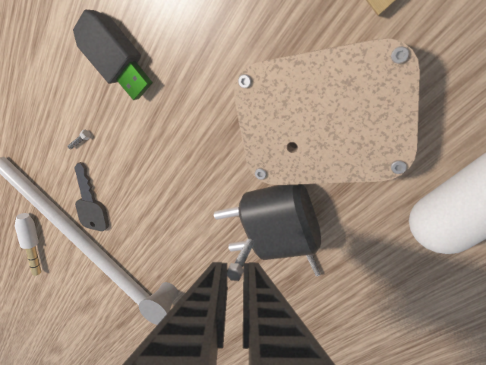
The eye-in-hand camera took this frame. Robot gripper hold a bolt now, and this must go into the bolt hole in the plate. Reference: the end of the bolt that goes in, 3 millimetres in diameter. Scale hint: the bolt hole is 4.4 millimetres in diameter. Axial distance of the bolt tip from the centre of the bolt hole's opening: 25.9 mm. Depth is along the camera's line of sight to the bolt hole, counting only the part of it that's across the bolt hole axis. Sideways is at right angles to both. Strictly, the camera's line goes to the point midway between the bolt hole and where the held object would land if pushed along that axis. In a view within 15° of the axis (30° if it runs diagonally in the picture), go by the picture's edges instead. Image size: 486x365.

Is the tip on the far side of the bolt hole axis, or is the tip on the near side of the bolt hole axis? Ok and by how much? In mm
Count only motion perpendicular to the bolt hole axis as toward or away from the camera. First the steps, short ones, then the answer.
Tip at x=250, y=242, bolt hole at x=292, y=147
Gap along the axis ≈ 25.9 mm
Pushed straight in, it lands at x=268, y=207
Its miss has a component of 63.7 px to the far side
Scale that way ≈ 2.21 px/mm
Offset = 63.7 / 2.21 = 28.8 mm
Answer: 28.8 mm to the far side
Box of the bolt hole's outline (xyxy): [286, 142, 297, 152]
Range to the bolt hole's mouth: 11.7 cm
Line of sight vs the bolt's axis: 40 degrees
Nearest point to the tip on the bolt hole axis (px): x=277, y=173
